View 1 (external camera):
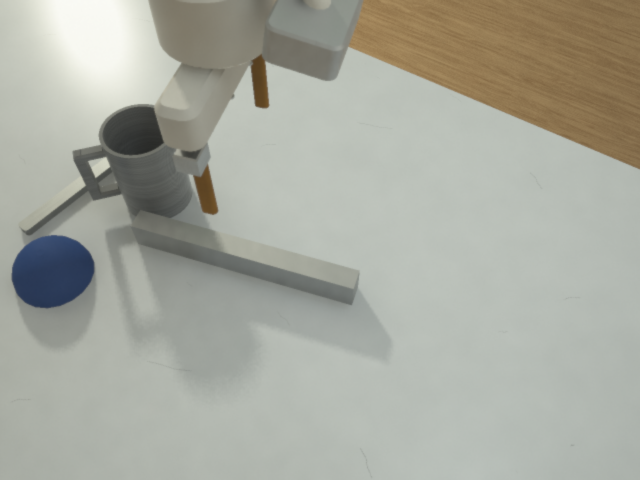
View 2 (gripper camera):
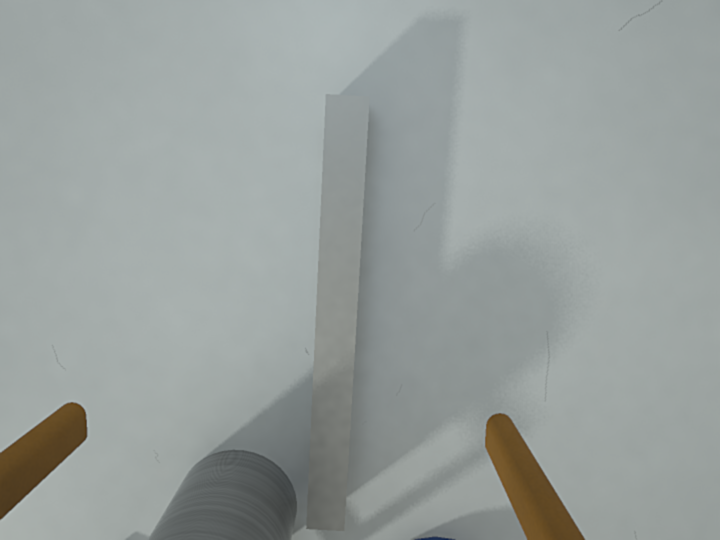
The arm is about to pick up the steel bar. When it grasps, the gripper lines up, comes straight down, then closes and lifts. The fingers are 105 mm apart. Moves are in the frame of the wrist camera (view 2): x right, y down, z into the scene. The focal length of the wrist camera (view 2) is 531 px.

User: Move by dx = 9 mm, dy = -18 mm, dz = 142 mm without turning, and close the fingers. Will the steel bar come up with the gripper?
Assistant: Yes

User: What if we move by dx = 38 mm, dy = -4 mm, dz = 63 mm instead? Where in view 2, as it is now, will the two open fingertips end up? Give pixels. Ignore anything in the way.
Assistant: (270, 364) and (544, 371)
